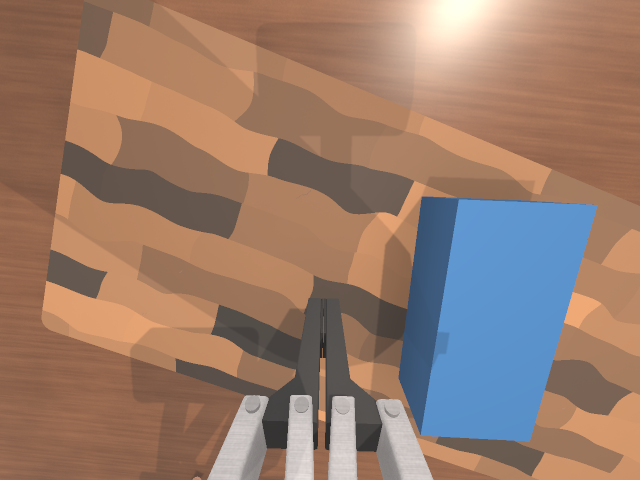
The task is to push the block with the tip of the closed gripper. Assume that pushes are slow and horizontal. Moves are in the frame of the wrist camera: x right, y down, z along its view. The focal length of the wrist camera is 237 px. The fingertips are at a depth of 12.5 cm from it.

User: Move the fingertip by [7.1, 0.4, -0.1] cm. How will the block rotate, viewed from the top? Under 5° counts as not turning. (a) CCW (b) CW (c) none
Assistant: c

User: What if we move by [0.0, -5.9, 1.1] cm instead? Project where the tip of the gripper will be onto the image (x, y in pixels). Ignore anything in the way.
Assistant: [323, 200]

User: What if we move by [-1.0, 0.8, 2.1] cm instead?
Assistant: [307, 313]

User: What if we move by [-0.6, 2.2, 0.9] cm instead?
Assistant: [313, 345]

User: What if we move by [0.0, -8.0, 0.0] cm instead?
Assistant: [323, 158]

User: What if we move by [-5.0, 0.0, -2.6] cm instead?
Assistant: [204, 329]

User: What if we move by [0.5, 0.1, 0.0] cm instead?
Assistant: [333, 311]
